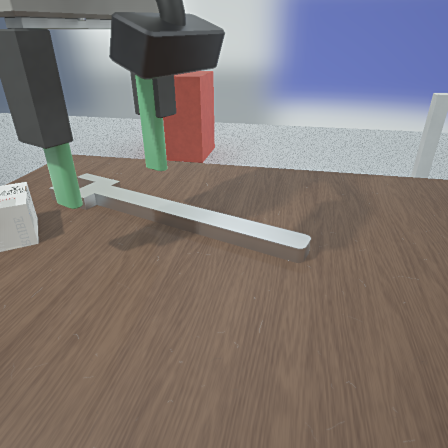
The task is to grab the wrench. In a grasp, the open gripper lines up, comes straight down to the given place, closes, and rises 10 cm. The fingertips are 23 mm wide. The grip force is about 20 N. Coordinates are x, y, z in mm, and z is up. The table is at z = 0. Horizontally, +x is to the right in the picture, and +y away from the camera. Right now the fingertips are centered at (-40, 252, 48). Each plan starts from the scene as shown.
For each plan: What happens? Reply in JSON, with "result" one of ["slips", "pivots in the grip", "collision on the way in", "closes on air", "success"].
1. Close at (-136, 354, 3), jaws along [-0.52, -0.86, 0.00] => {"result": "slips"}
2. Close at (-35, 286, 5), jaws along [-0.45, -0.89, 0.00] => {"result": "success"}
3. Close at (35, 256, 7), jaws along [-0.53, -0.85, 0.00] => {"result": "pivots in the grip"}
